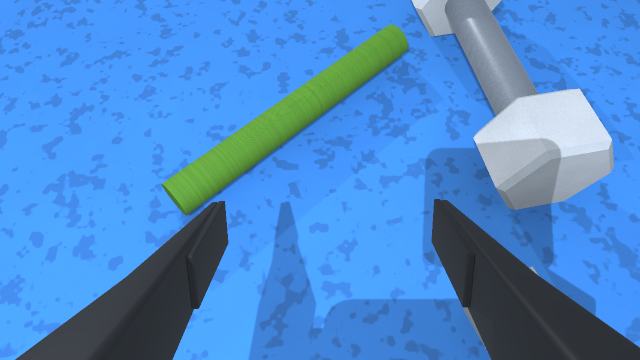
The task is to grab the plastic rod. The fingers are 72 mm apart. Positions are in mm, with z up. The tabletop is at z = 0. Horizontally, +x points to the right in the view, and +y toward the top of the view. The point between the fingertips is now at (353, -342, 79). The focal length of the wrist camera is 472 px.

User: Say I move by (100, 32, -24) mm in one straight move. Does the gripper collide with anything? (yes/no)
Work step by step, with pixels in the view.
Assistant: Path of the gripper's tip: (329, 221) to (564, 177)
Height above the table: 79 mm to 55 mm
Nothing is in the way.
Answer: no

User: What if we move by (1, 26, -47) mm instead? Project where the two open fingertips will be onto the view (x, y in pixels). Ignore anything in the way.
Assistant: (252, 217) and (408, 215)

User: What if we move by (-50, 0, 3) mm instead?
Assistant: (83, 219) and (290, 217)

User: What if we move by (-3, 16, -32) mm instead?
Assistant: (238, 222) and (407, 221)

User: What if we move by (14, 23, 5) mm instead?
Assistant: (268, 159) and (465, 157)

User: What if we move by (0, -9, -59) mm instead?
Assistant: (249, 298) and (411, 297)

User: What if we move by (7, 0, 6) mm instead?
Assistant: (244, 214) and (456, 212)

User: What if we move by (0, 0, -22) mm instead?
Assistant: (237, 247) and (422, 246)

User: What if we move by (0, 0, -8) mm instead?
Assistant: (230, 231) and (428, 230)
